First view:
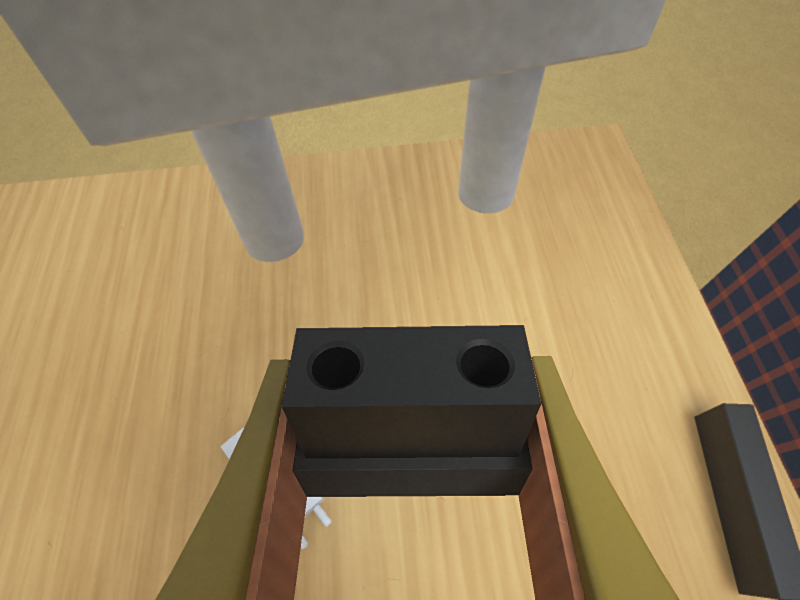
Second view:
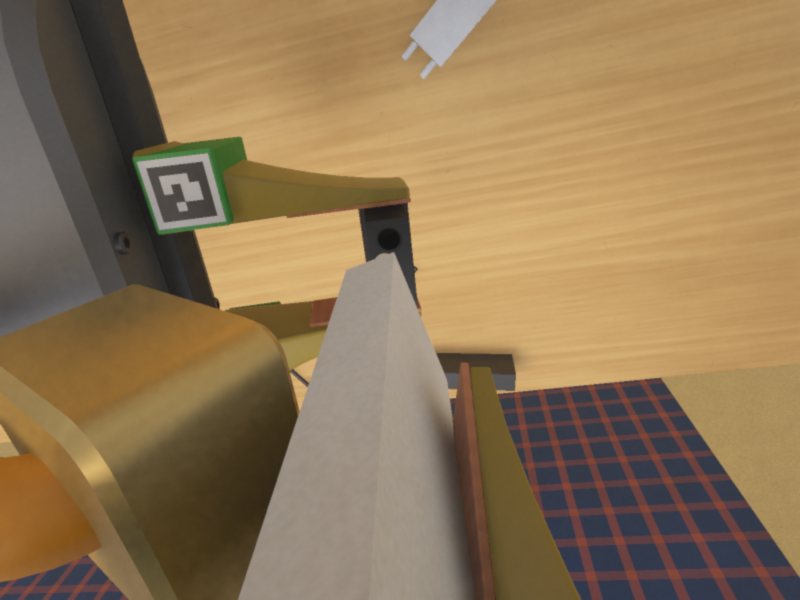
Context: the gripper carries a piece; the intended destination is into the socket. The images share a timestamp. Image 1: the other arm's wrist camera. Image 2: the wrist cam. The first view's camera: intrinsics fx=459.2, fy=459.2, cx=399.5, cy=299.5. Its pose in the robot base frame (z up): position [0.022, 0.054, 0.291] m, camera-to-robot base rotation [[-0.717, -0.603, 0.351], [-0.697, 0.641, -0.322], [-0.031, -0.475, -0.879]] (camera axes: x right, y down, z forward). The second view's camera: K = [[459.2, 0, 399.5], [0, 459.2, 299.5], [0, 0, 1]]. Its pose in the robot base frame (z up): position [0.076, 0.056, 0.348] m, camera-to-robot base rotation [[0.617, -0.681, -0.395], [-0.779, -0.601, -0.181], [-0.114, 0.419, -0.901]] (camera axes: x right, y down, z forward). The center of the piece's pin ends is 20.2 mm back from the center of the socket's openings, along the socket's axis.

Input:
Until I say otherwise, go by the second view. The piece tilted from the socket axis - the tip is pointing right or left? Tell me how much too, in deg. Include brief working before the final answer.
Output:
Tip at (400, 297)
50 mm back along its center line: (395, 488)
If it were straight, that would be at (445, 483)
The difference has a component of 50.2 px left
At about 9.25 px/mm, that's 50.2 / 9.25 = 5.4 mm
Its back end leans asin(5.4 / 50) = 6° that way, so its tip points right
Final answer: right, 6°
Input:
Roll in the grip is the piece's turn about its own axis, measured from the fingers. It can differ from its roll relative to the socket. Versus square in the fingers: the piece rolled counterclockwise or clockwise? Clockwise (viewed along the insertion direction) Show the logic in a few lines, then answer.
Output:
Across its tip, its midline runs from (390, 301) to (409, 294)
Square in the fingers, that would run from (390, 298) to (410, 297)
So it's rolled about 20° counterclockwise
Final answer: counterclockwise
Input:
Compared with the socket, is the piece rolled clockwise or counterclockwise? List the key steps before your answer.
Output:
Across its tip, its midline runs from (390, 301) to (409, 294)
Matched to the socket, that would run from (390, 298) to (410, 296)
So it's rolled about 15° counterclockwise
Final answer: counterclockwise
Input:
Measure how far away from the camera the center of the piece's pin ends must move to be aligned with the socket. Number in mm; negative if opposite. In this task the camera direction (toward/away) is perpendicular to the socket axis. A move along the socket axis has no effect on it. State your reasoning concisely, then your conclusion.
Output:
The second view: tip at (400, 297), socket at (393, 272)
The first view: tip at (384, 221), socket at (410, 363)
Let g be the gap along the axis, d the offset away from the second view's camera, and s the offset to the right in the second view
s ≈ 0.2 mm
In the second view it looks 5.5 mm out along the axis: 0.36 g + 0.93 d = 5.5
In the first view it looks 10.9 mm out along the axis: 0.54 g + 0.09 d + 0.84 s = 10.9
Solving: g = 20.2 mm, d = -1.9 mm
Final answer: 1.9
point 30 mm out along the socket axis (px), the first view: (405, 93)
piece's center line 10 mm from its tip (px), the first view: (374, 101)
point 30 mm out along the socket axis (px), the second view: (406, 327)
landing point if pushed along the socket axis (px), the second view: (392, 265)
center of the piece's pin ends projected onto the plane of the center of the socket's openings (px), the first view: (393, 364)
